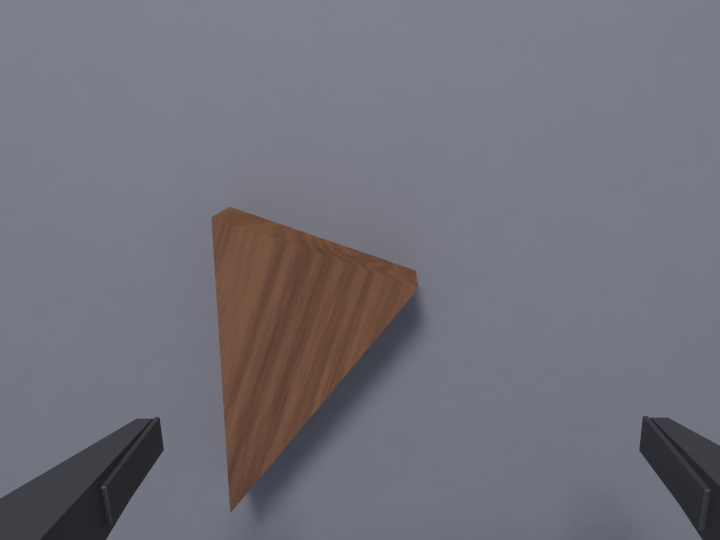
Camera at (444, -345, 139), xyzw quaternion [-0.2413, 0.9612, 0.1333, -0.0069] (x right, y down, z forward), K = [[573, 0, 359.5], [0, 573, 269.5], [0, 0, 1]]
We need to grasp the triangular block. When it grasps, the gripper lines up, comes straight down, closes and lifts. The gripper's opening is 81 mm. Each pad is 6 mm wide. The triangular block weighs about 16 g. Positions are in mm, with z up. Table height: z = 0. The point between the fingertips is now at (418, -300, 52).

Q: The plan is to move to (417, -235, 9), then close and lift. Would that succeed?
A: No

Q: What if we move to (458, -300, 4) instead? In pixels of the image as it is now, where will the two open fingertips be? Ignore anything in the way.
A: (91, 260) and (418, 254)

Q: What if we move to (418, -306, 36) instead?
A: (205, 363) and (627, 360)

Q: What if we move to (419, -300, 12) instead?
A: (221, 342) and (564, 339)

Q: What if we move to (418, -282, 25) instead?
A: (178, 429) and (543, 429)

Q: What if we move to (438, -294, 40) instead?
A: (80, 377) and (503, 375)
